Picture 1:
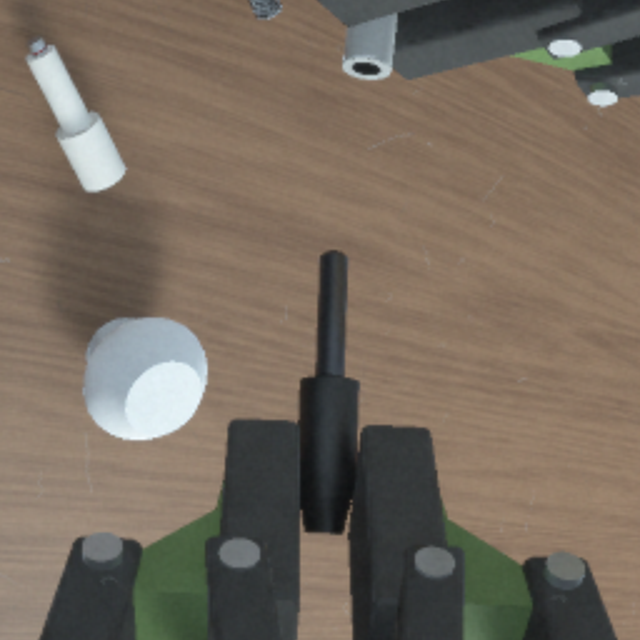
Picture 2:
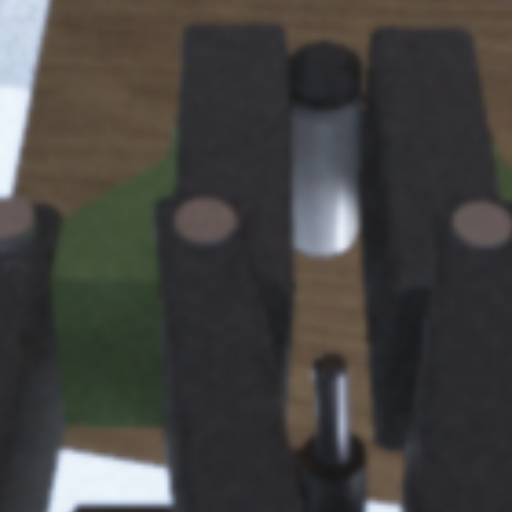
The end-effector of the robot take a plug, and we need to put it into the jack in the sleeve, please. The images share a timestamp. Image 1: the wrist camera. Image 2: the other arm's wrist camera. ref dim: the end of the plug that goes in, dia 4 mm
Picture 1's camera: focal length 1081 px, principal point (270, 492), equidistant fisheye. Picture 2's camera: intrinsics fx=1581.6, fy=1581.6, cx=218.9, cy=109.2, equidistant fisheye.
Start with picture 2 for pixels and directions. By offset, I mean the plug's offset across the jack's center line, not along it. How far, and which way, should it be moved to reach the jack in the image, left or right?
1.5 mm left
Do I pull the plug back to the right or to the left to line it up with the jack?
left
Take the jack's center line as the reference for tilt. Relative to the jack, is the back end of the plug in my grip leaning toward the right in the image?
Yes
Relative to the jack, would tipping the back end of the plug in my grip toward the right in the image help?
No
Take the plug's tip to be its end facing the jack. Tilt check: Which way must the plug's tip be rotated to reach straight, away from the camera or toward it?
The tip must be rotated 4.7° toward the camera.
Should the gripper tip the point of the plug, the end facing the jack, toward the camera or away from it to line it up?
Toward the camera
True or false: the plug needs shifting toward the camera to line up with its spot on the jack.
True
